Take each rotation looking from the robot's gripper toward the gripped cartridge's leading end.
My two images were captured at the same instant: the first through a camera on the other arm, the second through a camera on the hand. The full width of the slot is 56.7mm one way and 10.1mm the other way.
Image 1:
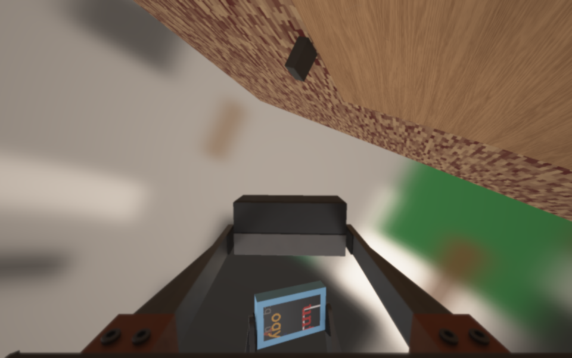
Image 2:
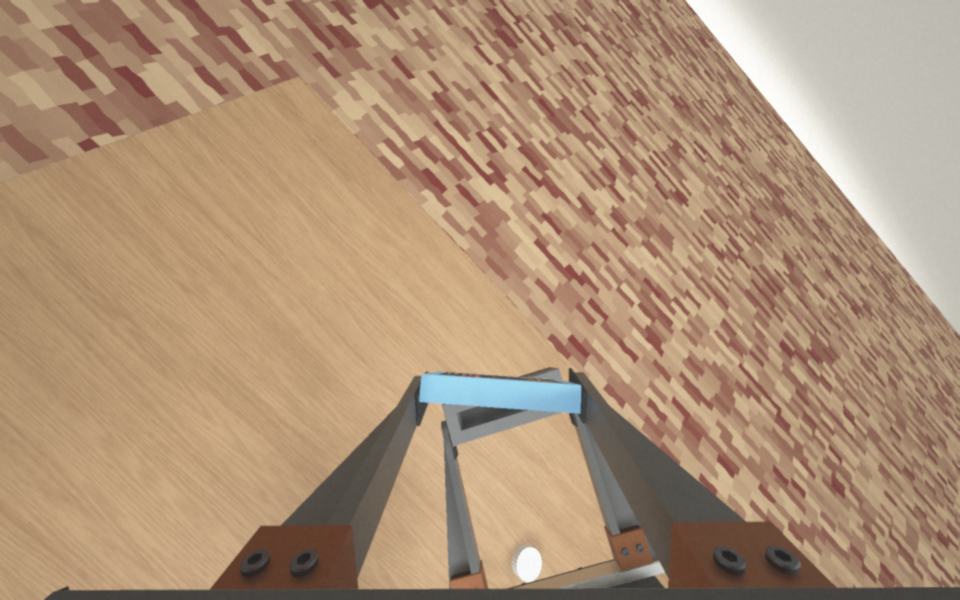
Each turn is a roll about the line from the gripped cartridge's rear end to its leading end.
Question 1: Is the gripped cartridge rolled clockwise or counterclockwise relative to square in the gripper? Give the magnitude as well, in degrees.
Clockwise, 5 degrees

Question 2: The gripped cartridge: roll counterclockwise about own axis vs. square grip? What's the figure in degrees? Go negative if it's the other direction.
-5

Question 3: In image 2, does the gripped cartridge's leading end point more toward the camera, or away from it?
Away
